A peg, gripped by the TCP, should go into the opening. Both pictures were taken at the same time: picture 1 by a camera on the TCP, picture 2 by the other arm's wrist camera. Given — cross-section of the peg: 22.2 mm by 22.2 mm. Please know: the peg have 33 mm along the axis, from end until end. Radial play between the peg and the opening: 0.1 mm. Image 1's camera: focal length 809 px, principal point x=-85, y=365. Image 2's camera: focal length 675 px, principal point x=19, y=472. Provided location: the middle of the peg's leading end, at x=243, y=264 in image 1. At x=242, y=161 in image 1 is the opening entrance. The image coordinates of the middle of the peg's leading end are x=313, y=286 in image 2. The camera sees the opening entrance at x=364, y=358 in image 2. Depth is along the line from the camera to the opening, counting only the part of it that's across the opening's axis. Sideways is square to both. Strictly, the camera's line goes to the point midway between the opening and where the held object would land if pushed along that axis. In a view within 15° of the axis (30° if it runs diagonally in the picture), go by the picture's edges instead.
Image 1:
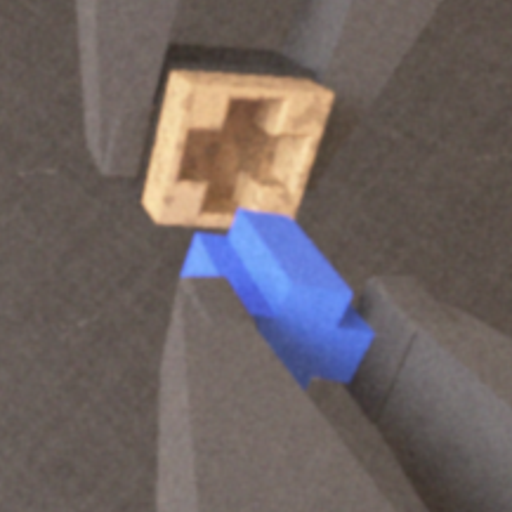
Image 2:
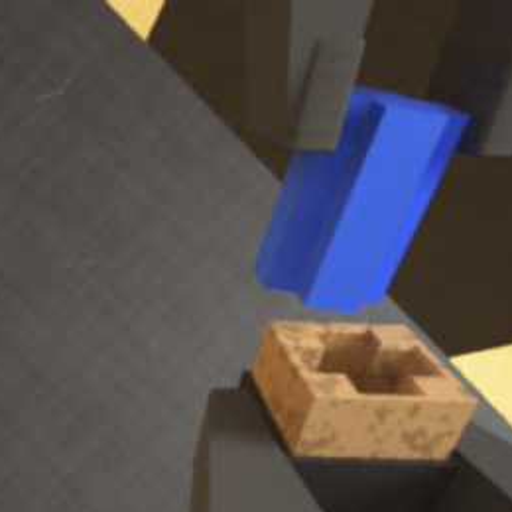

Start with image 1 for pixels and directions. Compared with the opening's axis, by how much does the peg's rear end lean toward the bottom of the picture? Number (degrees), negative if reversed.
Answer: +1
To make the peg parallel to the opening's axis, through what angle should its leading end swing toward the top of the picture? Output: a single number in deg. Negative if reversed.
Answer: -1
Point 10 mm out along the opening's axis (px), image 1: x=261, y=177
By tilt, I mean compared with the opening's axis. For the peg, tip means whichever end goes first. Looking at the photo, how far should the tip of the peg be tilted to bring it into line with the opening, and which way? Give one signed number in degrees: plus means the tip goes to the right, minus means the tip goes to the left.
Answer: -5°
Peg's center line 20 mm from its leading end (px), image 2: x=358, y=179
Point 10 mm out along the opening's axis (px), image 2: x=385, y=306
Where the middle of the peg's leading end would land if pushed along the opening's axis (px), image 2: x=306, y=309
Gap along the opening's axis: 4.8 mm
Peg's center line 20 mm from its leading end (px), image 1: x=272, y=311
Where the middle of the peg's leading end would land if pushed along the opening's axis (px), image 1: x=235, y=254
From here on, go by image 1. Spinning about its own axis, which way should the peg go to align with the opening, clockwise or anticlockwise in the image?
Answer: It should go anticlockwise.
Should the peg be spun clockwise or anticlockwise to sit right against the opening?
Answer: anticlockwise
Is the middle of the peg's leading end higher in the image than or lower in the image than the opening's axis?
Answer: Lower
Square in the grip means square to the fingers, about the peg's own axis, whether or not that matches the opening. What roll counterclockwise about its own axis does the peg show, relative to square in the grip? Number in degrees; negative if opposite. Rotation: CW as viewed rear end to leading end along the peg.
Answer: -7
